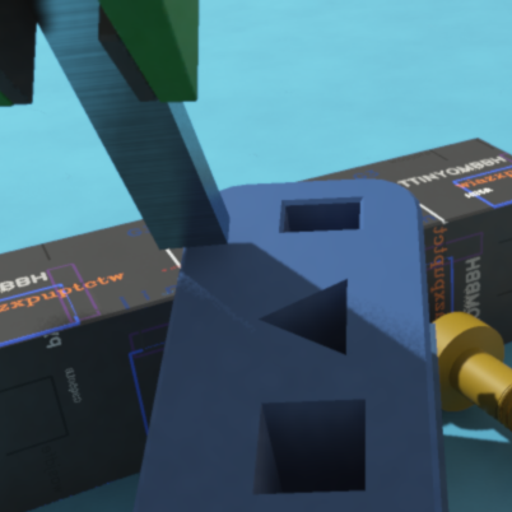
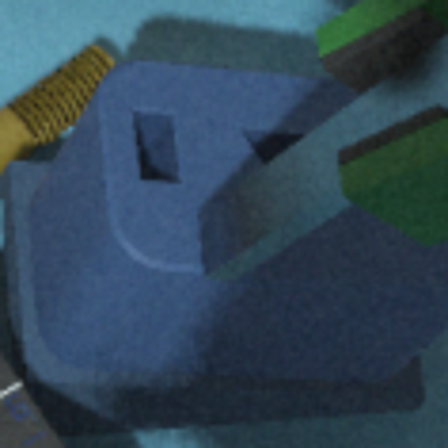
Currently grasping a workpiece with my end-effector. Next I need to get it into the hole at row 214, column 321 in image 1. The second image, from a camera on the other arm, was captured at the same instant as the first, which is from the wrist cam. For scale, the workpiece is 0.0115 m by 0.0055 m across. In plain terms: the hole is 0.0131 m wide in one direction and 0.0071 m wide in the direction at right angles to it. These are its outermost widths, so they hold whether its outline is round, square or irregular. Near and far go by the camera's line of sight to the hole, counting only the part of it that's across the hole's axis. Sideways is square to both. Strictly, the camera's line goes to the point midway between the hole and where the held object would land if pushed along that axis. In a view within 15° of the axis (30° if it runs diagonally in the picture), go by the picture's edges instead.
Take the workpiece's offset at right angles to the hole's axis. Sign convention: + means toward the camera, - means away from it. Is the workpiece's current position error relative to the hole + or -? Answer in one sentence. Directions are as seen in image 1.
The error is +.
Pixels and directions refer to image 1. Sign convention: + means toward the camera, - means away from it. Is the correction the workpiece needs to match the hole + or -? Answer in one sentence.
The correction is -.
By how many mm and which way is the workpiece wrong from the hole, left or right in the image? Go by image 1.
21 mm left
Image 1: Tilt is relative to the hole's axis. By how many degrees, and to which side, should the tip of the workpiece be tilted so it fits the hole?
6° to the left
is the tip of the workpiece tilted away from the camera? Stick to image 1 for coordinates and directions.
yes
